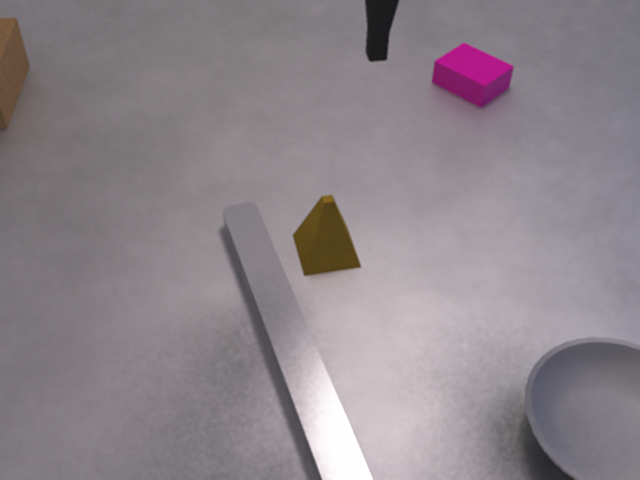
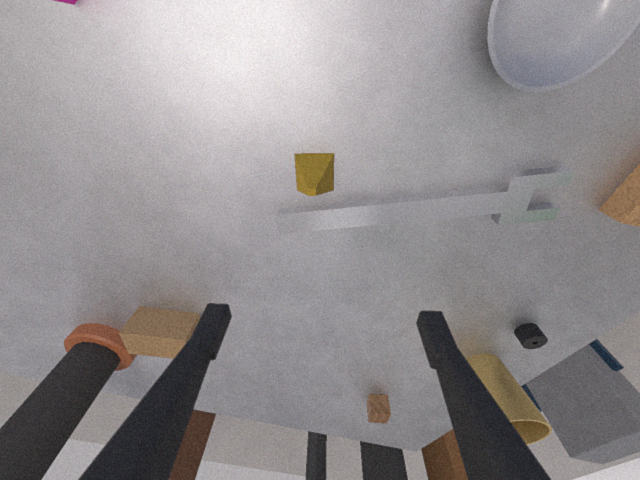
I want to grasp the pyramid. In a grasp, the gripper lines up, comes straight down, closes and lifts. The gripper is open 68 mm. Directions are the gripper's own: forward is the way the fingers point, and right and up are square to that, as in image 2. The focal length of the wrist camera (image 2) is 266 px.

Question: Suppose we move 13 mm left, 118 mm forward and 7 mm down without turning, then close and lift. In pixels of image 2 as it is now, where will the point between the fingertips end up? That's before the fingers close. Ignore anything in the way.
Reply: (309, 193)

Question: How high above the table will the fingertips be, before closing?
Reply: 46 mm

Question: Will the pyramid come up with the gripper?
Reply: No
